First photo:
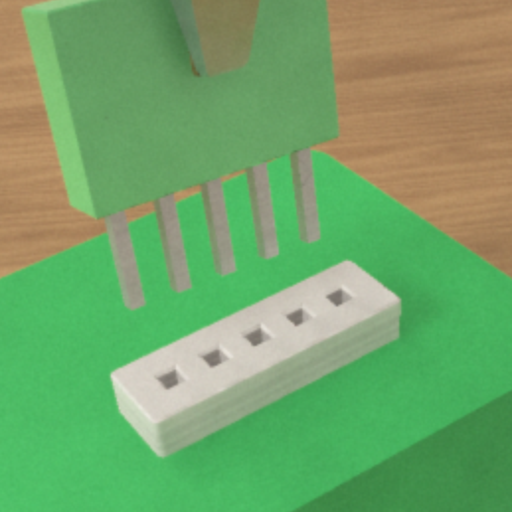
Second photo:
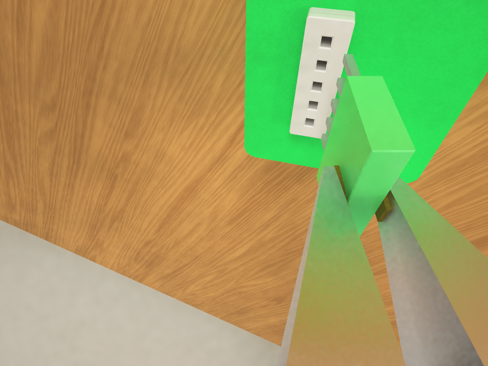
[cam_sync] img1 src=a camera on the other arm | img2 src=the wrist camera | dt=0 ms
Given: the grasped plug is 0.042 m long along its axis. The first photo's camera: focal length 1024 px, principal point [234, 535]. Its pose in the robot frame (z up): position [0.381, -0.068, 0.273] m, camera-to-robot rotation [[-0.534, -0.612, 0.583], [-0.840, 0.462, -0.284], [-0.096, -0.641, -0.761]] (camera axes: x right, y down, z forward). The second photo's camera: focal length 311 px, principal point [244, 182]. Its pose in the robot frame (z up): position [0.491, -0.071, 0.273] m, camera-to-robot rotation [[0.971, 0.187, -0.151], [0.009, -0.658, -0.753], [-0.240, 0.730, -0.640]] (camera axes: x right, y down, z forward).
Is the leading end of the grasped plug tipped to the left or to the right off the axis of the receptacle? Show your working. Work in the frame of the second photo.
Leading end at [334, 101]
30 mm back along its center line: [353, 170]
If it were straight, that would be at [329, 162]
The difference has a component of 26.3 px to the right
At about 3.77 px/mm, that's 26.3 / 3.77 = 7.0 mm
Its tail end leans asin(7.0 / 30) = 13° that way, so its leading end points to the left
Final answer: Left
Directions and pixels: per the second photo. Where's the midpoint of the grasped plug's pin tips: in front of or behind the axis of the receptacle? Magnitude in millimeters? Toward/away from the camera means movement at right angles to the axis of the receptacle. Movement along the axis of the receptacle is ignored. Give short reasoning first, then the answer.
The second photo: leading end at [334, 101], receptacle at [316, 87]
The first photo: leading end at [225, 271], receptacle at [257, 334]
Let g be the gap along the axis, d the offset away from the second photo's camera, and s the offset to the right in the second photo
s ≈ 6.7 mm
In the second photo it looks 4.0 mm out along the axis: 0.51 g + 0.86 d - 0.05 s = 4.0
In the first photo it looks 10.2 mm out along the axis: 0.78 g + 0.36 d + 0.51 s = 10.2
Solving: g = 8.8 mm, d = -0.2 mm
Final answer: 0.2 mm in front
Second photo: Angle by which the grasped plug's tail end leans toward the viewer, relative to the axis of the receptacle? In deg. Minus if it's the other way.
-6
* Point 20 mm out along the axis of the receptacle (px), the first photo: [246, 225]
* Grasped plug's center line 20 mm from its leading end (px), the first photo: [203, 140]
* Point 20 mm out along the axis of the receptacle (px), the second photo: [311, 120]
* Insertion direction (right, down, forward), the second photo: [0.24, -0.73, 0.64]
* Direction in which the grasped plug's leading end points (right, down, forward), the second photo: [0.00, -0.80, 0.60]
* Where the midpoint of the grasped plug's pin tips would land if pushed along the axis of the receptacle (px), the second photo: [336, 87]
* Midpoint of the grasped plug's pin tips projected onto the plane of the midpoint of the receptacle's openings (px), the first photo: [231, 316]
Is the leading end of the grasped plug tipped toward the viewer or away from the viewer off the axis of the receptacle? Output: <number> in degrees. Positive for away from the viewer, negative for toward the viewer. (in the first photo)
-14
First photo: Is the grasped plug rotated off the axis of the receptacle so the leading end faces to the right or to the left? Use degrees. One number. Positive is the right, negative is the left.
3
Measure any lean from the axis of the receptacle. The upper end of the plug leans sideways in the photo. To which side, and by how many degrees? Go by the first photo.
Left, 3°
